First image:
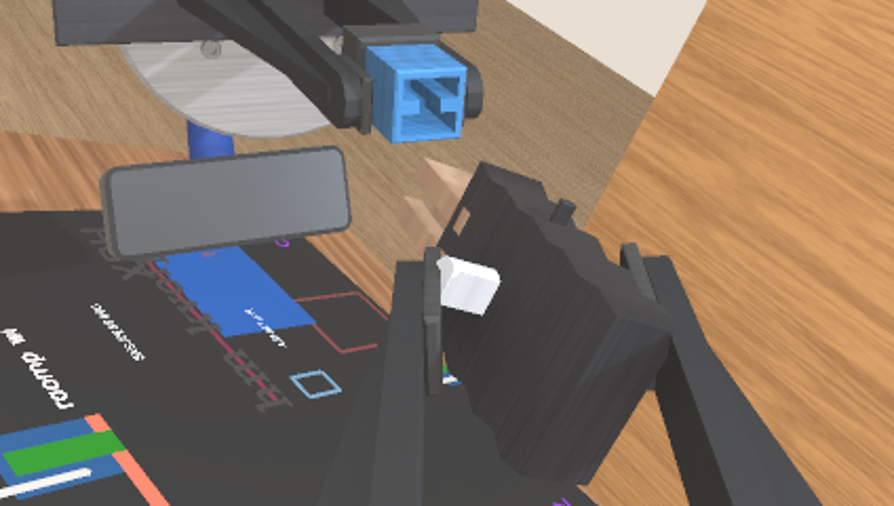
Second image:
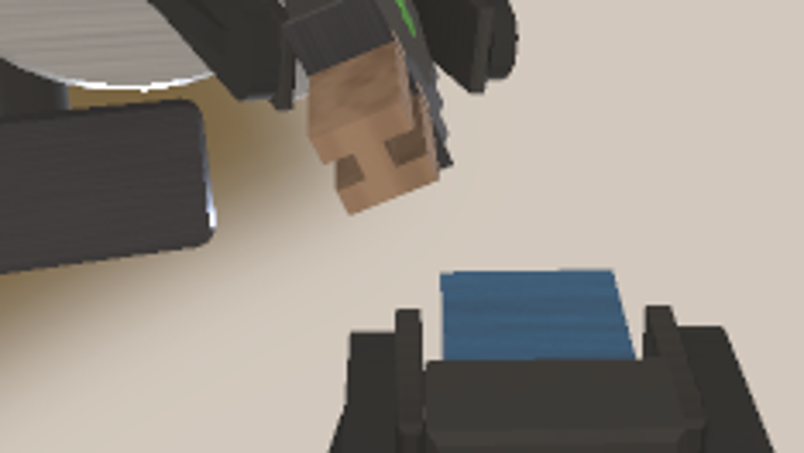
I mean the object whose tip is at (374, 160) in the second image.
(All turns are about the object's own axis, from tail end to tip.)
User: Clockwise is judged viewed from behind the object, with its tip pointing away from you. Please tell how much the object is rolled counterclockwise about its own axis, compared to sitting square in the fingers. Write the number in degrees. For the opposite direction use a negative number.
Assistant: -29
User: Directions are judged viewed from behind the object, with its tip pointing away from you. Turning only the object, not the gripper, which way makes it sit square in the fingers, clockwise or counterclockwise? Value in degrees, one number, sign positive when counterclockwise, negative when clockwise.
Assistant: 29
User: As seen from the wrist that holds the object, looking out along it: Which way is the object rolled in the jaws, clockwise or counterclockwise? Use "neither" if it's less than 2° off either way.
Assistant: clockwise
